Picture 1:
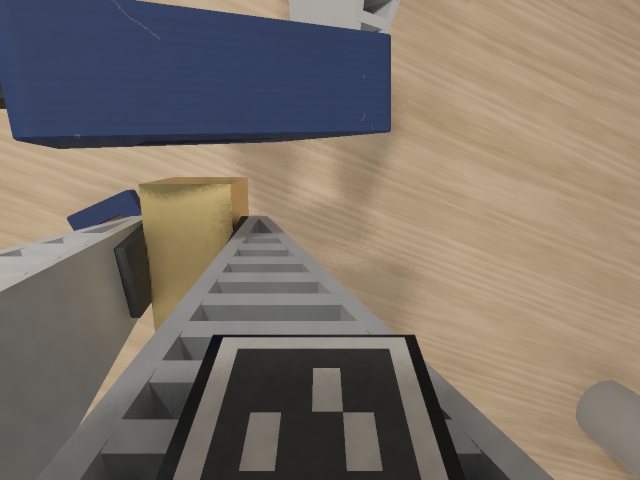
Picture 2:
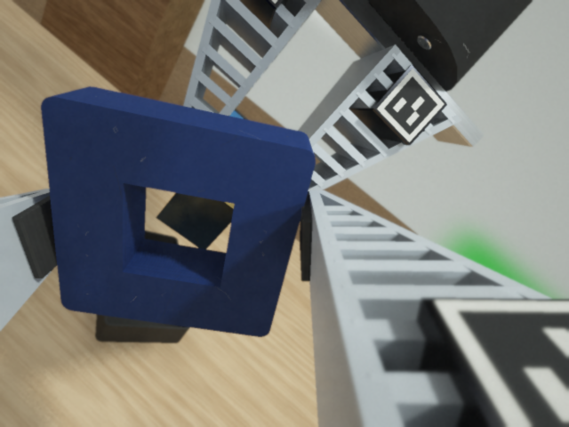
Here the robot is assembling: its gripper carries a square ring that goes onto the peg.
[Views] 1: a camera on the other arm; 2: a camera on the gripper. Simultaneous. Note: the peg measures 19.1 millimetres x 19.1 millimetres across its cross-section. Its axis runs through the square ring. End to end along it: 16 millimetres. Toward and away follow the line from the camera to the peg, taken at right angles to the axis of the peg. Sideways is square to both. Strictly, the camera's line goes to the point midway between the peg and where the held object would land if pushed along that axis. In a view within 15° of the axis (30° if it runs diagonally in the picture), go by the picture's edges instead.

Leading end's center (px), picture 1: (204, 141)
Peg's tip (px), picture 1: (198, 180)
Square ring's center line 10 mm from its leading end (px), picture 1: (199, 92)
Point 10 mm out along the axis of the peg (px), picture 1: (195, 135)
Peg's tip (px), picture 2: (197, 215)
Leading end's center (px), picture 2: (190, 209)
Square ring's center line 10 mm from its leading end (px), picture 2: (182, 226)
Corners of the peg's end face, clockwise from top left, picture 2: (189, 175), (239, 213), (204, 251), (155, 217)
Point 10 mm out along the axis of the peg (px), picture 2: (189, 230)
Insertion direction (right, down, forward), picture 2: [0.01, -0.43, 0.90]
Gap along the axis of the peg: 8.6 mm
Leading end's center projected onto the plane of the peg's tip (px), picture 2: (197, 198)
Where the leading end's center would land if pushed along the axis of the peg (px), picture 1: (207, 182)

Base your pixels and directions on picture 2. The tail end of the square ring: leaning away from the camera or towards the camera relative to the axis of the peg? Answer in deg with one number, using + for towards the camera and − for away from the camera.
-1

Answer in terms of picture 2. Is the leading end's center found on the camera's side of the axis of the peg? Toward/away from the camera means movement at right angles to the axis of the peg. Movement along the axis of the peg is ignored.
Yes

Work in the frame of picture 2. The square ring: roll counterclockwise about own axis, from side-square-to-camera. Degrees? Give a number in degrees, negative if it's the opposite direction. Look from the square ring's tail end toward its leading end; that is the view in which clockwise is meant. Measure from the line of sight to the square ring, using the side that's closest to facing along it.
17

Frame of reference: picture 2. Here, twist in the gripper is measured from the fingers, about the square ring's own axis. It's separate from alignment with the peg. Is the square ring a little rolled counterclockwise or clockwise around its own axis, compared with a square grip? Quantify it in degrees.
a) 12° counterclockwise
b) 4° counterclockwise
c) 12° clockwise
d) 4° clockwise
c

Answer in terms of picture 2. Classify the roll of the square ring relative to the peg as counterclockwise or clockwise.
Counterclockwise

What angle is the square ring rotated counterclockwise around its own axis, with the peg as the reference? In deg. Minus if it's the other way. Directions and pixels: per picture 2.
29

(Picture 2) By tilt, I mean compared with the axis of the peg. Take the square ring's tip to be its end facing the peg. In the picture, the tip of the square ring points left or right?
left

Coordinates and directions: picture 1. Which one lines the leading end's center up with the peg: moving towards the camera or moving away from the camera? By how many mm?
5.9 mm away

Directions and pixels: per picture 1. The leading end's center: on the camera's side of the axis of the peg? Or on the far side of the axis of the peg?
Camera's side
